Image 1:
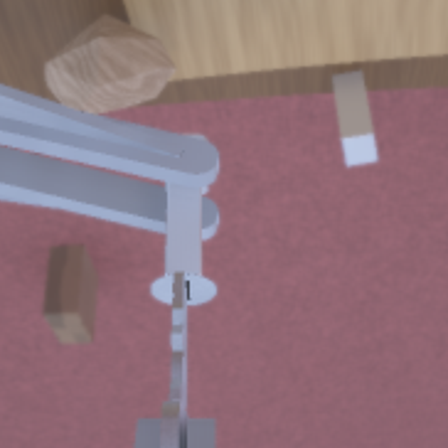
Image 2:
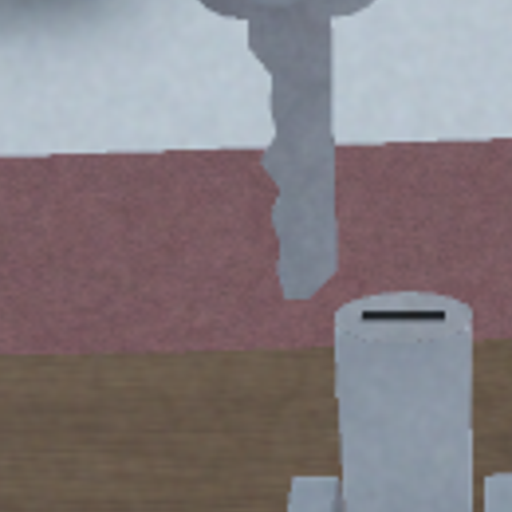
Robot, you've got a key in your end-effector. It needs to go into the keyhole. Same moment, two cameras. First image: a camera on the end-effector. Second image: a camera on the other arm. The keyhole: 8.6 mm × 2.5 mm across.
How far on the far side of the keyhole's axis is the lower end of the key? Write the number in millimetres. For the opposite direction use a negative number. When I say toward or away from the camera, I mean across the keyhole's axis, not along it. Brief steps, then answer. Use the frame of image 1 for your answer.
Image 1: tip at (179, 275), keyhole at (183, 290)
Image 2: tip at (297, 295), keyhole at (403, 316)
Let g be the gap along the axis, d the offset away from image 1's camera, and s the offset to the right in image 1
s ≈ -0.9 mm
In image 1 it looks -3.0 mm out along the axis: 0.87 g + 0.49 d = -3.0
In image 2 it looks -10.8 mm across the axis (right is positive): 0.99 d + 0.1 s = -10.8
Solving: g = 2.6 mm, d = -10.8 mm
Answer: -10.8
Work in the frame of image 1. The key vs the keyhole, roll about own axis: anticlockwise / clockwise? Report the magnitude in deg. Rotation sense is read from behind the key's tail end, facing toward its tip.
anticlockwise, 5°
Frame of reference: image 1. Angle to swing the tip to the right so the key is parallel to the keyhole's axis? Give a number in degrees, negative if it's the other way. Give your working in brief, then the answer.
Tip at (179, 275)
30 mm back along its center line: (177, 417)
If it were straight, that would be at (177, 416)
The difference has a component of 0.8 px to the right
At about 5.46 px/mm, that's 0.8 / 5.46 = 0.1 mm
Its tail end leans asin(0.1 / 30) = 0° that way
Answer: 0
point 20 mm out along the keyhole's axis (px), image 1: (182, 376)
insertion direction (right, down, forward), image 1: [0.00, -0.82, 0.57]
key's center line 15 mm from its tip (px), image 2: (292, 153)
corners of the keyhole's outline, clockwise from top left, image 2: (362, 312), (445, 311), (445, 320), (360, 321)
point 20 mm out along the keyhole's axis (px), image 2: (397, 126)
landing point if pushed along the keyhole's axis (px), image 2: (299, 318)
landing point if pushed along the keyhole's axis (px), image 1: (179, 264)
